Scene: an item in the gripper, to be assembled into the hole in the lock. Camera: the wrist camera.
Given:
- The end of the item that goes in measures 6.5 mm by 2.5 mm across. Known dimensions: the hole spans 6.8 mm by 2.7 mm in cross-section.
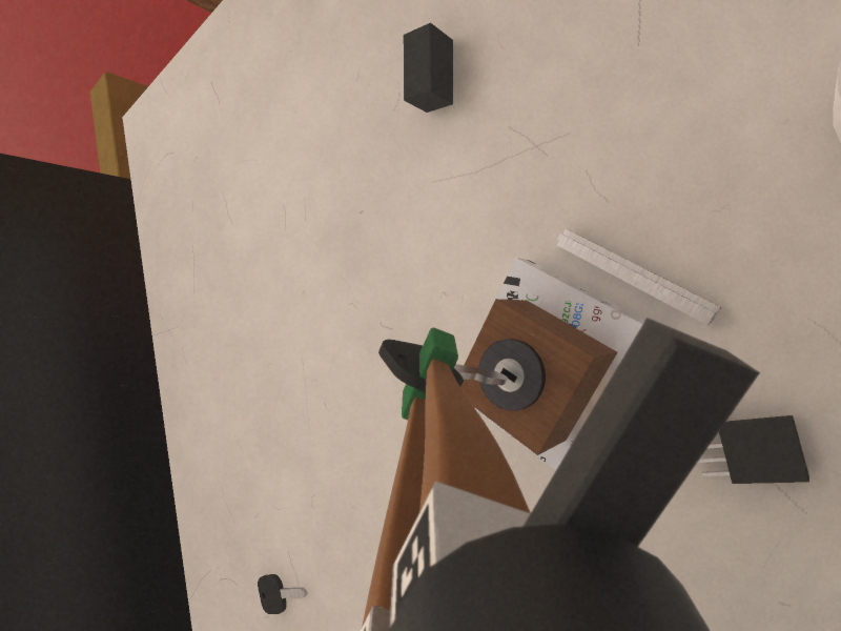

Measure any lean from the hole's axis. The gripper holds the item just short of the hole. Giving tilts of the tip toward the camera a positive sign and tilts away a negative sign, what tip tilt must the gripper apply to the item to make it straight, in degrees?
-15°

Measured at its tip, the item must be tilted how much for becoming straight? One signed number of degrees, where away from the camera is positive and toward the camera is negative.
+15°

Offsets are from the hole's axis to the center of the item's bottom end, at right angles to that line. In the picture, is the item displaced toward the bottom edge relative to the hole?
Yes

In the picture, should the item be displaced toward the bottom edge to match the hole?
No

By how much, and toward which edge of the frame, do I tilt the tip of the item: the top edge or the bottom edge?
15° toward the top edge

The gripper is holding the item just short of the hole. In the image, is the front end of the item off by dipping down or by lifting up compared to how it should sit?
down

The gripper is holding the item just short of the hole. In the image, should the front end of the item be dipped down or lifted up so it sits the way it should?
up
